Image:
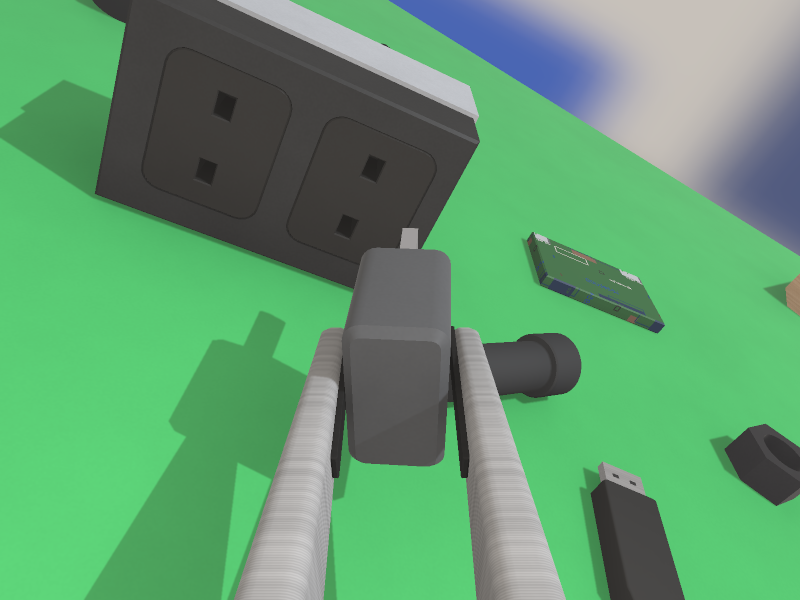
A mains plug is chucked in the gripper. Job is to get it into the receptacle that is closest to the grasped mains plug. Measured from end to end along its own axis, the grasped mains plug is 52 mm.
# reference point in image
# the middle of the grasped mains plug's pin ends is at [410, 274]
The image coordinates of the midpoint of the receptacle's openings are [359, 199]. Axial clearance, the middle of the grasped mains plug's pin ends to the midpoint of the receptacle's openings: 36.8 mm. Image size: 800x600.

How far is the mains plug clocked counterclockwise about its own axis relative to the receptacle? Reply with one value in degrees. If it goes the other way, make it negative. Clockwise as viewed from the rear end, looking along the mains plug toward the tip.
+24

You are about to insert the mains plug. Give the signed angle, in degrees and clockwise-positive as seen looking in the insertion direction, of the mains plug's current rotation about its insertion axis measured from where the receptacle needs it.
-24°

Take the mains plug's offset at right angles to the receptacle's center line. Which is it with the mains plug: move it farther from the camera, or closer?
Move it closer to the camera, 3.4 mm.

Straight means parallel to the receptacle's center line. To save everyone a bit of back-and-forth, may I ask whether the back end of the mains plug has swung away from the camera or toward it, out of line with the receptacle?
Toward

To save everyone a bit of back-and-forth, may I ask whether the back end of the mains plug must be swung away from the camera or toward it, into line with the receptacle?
Away

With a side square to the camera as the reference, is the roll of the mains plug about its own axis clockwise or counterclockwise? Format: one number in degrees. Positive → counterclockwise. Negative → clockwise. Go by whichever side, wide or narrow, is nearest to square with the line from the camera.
+5

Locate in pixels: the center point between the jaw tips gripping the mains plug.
[399, 335]

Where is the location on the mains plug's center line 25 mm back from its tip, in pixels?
[404, 328]

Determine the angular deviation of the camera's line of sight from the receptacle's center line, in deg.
26°

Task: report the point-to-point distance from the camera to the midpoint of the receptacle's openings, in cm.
19.8 cm

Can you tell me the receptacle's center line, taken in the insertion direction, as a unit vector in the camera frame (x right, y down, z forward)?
[0.00, -0.58, 0.82]

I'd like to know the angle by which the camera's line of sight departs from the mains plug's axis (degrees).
31°

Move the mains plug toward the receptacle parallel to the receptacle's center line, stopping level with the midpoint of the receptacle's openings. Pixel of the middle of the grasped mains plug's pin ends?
[408, 211]
